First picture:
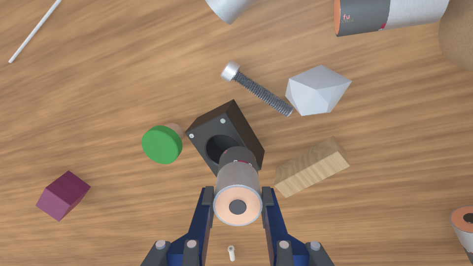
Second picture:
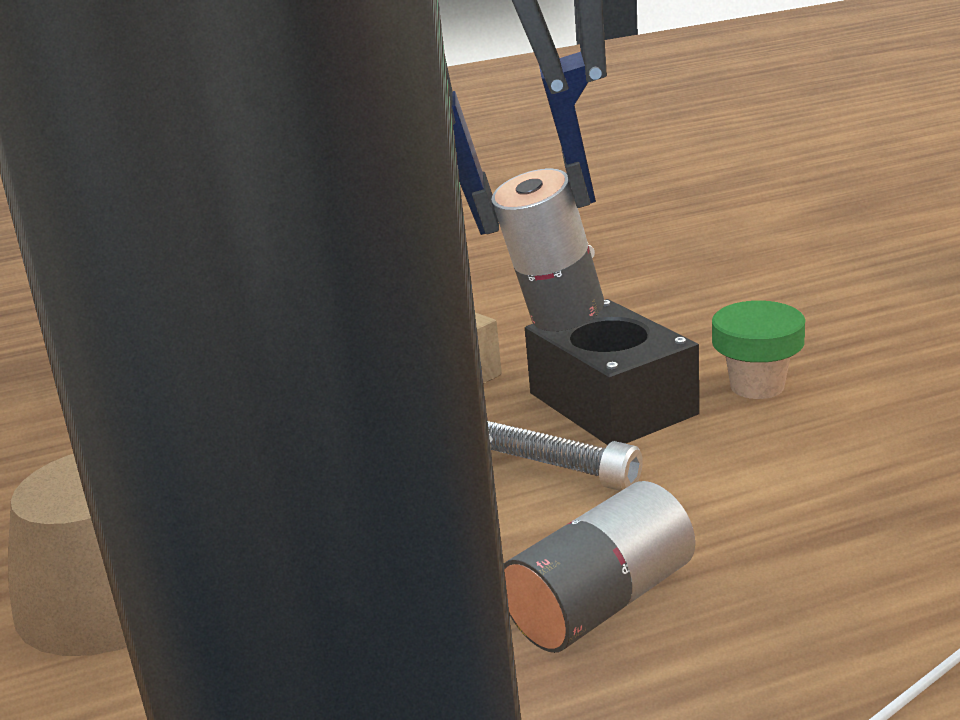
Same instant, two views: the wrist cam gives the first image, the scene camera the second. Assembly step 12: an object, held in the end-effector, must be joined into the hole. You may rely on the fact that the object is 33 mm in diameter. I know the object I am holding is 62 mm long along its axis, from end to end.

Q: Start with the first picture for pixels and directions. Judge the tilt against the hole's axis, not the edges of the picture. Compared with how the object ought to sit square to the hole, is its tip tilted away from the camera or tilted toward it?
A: Away from the camera
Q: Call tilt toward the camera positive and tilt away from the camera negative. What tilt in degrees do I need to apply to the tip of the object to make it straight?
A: +11°
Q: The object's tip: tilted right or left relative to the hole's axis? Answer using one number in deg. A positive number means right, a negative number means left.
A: -8
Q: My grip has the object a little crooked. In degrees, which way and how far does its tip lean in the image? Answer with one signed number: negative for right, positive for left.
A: 8°
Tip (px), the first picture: (237, 162)
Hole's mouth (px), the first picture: (222, 151)
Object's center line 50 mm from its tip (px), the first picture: (237, 196)
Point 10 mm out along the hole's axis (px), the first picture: (219, 157)
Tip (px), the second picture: (567, 309)
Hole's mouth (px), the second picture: (608, 333)
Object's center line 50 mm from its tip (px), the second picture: (536, 211)
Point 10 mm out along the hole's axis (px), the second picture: (607, 313)
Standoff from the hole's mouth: 12.2 mm
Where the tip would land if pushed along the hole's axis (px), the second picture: (569, 335)
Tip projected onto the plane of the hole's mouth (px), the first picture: (240, 155)
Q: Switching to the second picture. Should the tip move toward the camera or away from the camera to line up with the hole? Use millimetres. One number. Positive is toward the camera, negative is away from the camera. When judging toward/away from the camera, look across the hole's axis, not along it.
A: 1.2
